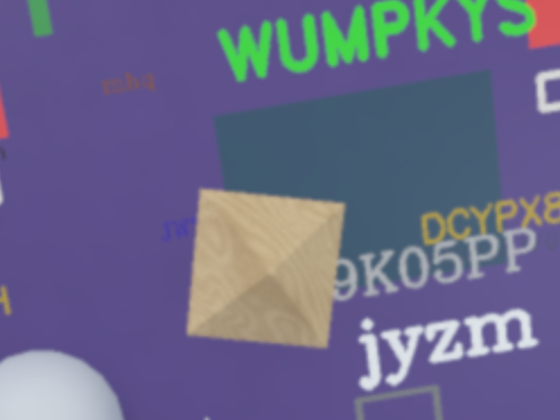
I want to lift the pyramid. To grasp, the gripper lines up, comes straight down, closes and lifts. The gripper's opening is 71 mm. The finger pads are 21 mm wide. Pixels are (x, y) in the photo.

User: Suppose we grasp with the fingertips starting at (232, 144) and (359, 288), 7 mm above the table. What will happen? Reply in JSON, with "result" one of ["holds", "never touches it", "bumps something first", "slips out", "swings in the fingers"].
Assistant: {"result": "slips out"}
